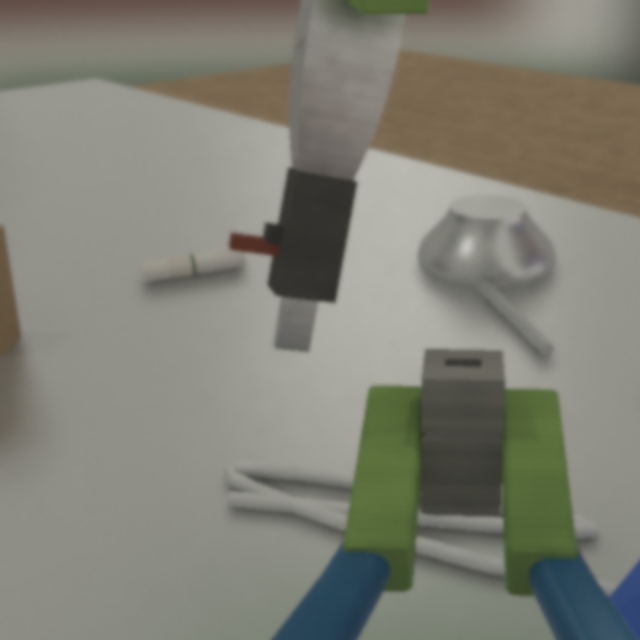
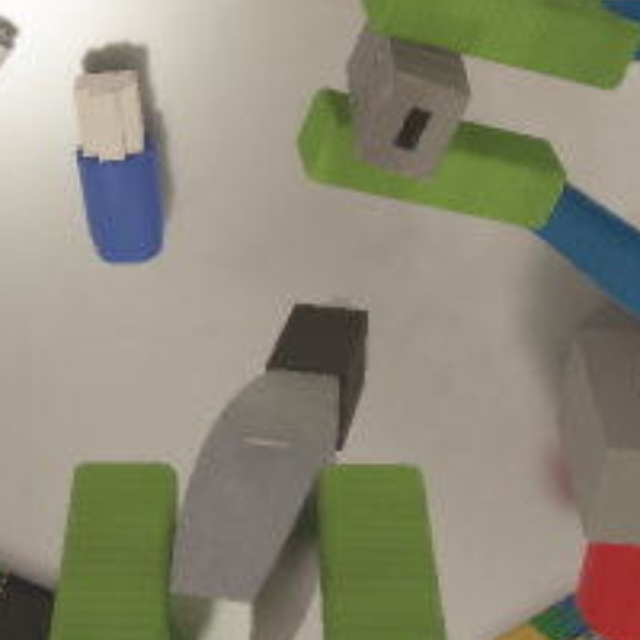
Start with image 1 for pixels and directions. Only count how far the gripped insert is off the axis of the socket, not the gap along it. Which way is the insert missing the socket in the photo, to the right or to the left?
It's missing it to the left.

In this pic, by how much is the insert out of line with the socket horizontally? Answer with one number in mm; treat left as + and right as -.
+25 mm

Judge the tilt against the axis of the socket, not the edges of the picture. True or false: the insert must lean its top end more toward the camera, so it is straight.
True

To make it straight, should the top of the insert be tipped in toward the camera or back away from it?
It should be tipped 14 degrees in toward the camera.

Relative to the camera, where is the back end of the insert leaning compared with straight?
Away from the camera

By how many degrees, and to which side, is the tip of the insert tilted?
11° to the left

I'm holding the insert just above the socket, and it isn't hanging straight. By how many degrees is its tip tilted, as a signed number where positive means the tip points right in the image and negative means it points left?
-11°

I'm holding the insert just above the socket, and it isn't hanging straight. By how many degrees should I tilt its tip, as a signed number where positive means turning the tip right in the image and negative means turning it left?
11°
